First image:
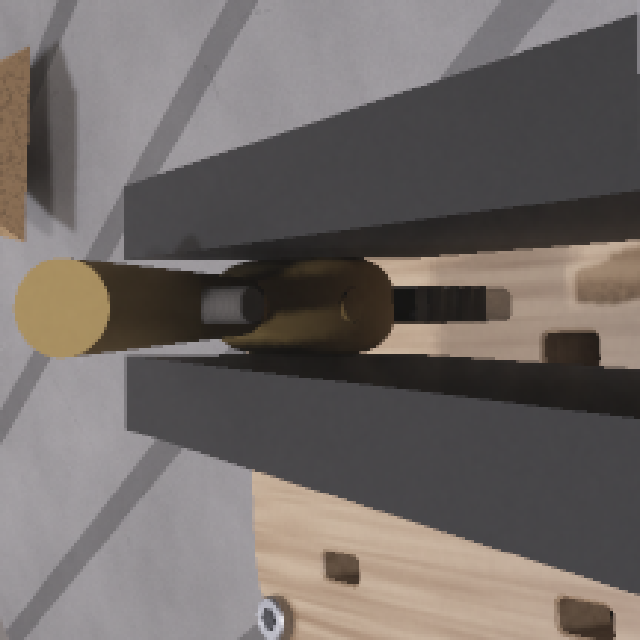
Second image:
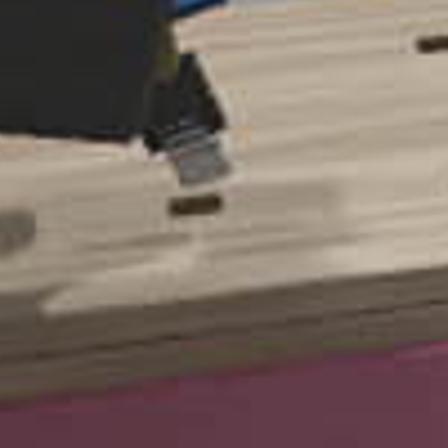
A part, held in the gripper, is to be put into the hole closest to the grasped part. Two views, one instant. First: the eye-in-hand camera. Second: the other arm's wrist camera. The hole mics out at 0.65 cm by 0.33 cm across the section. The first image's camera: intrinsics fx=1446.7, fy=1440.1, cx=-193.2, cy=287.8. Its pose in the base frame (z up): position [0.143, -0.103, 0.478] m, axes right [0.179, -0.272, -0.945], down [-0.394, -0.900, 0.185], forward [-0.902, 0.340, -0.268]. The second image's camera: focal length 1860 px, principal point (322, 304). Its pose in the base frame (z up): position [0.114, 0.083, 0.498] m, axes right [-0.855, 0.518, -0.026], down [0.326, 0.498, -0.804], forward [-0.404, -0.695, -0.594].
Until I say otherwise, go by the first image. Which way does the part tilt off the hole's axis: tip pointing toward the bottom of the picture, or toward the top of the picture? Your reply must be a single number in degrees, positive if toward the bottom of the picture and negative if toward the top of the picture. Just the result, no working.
0

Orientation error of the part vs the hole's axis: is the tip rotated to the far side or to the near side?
Far side

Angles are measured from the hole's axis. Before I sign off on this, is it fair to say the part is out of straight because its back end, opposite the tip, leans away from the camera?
No

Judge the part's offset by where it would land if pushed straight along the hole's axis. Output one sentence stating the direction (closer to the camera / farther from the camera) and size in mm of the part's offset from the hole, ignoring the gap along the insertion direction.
The part is 1 mm farther from the camera.

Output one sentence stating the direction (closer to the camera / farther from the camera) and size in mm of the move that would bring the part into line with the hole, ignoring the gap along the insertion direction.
Move it 1 mm closer to the camera.
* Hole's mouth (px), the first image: (569, 350)
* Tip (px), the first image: (479, 305)
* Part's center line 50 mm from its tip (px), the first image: (78, 307)
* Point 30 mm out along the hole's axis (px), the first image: (280, 357)
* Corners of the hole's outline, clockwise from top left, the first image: (541, 333), (596, 331), (598, 367), (543, 367)
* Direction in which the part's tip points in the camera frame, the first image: [0.83, 0.00, 0.56]
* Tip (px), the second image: (208, 174)
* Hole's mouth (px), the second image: (194, 204)
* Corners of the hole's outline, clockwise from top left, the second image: (165, 198), (219, 191), (223, 210), (168, 217)
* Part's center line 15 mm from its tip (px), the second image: (159, 81)
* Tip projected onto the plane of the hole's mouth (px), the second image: (210, 227)
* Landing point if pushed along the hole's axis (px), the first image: (556, 304)
